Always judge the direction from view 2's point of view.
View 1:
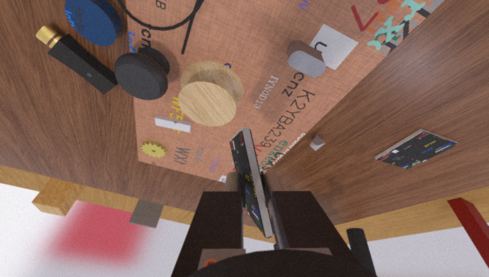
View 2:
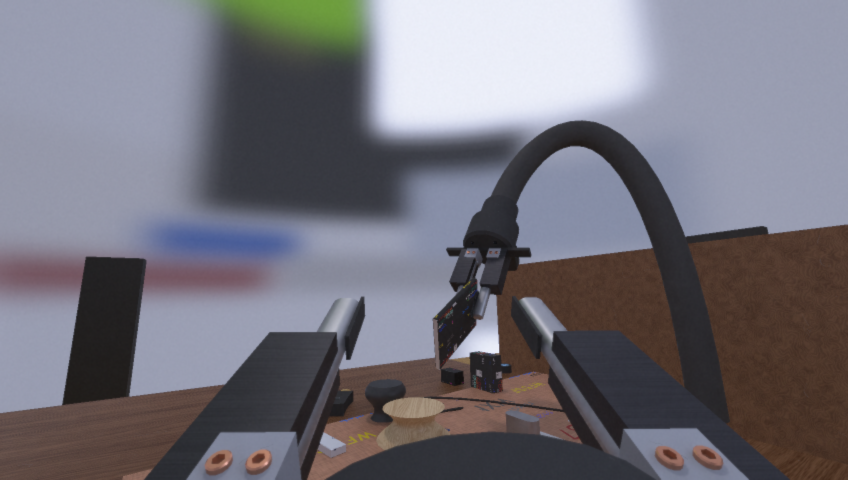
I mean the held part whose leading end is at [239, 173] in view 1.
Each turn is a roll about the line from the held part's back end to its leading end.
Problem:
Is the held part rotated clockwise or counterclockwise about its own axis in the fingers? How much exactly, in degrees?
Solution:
Clockwise, 12.5°
